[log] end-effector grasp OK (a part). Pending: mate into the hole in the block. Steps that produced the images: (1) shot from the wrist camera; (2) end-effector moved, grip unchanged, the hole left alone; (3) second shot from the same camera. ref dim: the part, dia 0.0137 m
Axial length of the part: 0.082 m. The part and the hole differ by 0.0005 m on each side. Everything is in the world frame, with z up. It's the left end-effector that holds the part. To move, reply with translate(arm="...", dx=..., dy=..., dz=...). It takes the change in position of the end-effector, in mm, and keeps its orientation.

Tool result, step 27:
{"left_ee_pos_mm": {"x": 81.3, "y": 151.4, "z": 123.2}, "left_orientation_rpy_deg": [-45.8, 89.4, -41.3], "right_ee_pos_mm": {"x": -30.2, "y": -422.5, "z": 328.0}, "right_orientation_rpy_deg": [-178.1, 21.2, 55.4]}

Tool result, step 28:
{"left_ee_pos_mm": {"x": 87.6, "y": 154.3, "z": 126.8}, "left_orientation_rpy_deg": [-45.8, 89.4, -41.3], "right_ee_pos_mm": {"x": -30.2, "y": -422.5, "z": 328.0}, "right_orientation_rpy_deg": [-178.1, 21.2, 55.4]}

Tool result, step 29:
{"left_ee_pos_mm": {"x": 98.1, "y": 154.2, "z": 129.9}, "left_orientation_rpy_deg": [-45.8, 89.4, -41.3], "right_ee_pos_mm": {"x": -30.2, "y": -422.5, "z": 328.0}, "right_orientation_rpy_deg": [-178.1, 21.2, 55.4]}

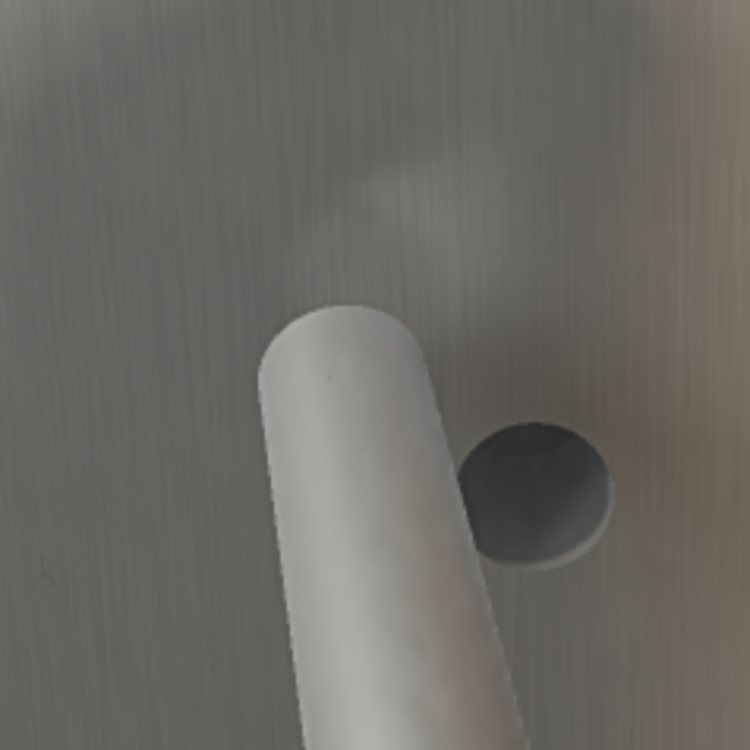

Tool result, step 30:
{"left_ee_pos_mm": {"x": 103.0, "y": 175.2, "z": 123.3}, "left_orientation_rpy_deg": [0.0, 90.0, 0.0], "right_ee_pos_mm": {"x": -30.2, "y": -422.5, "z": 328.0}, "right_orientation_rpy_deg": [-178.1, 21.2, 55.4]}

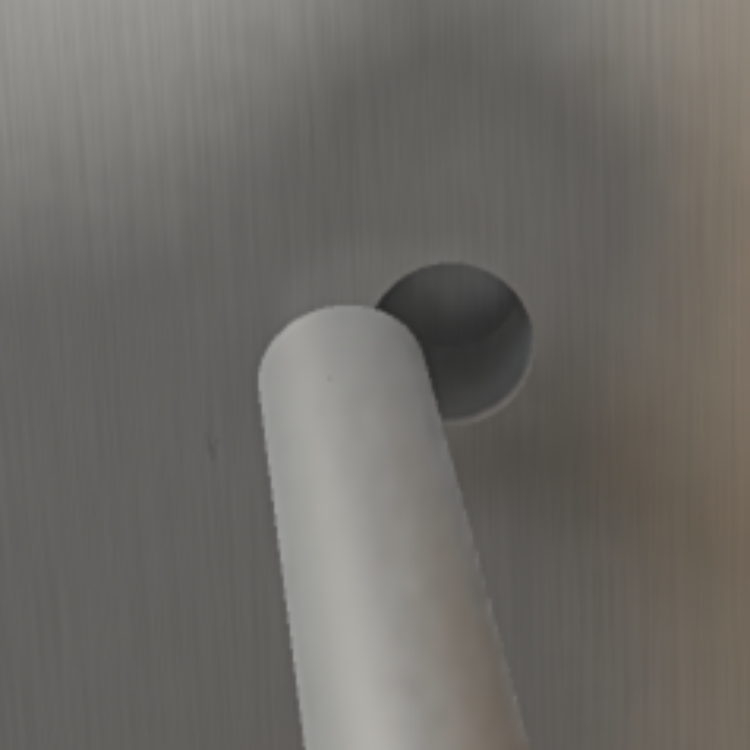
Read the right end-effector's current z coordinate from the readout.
328.0
